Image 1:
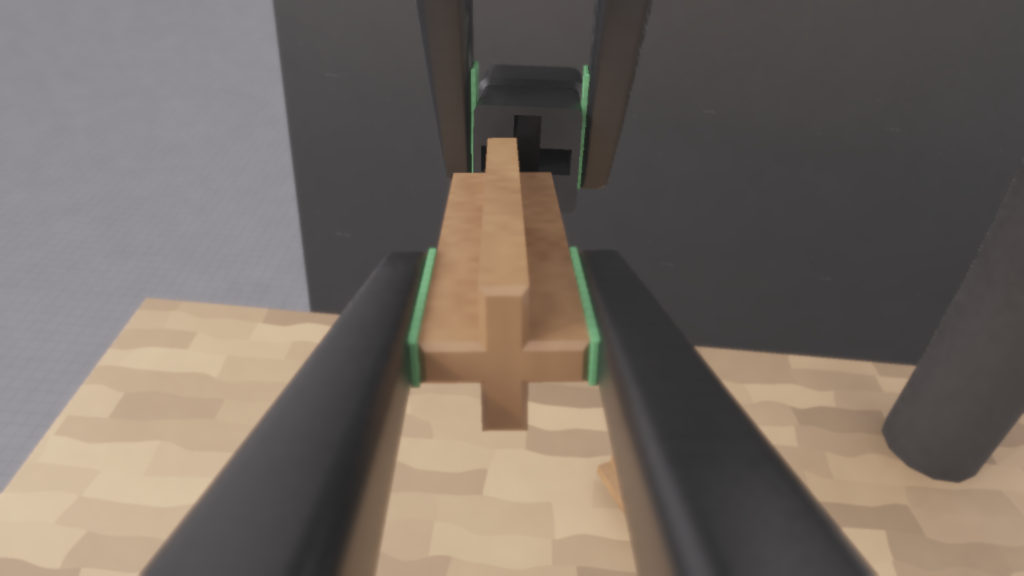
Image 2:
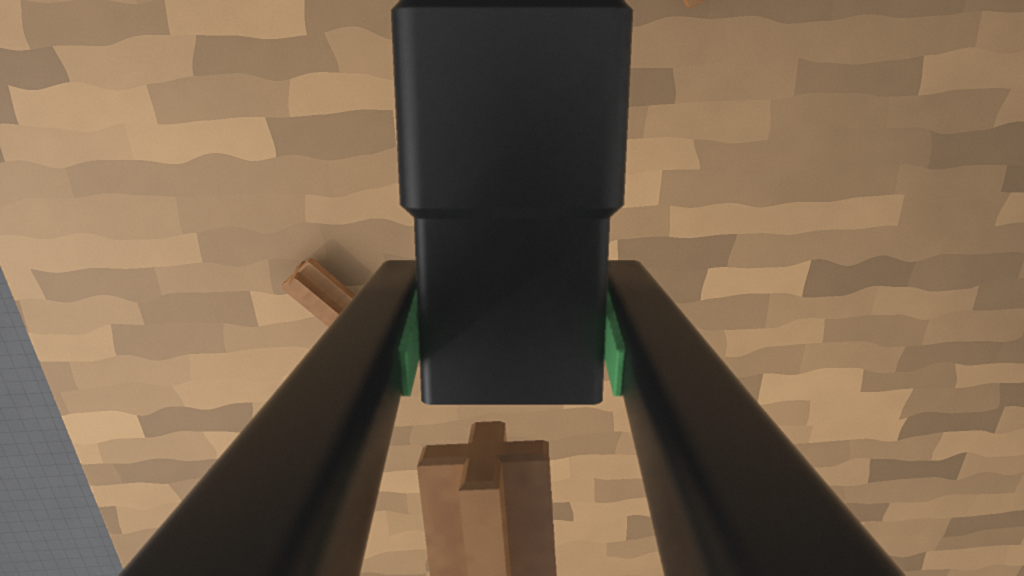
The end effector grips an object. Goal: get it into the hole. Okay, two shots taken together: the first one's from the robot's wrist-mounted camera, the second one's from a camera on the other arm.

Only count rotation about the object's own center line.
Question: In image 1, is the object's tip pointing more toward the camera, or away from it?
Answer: Away
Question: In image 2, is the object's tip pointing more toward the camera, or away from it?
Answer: Toward
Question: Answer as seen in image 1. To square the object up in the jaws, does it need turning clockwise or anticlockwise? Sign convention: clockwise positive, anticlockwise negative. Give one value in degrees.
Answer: 0.0
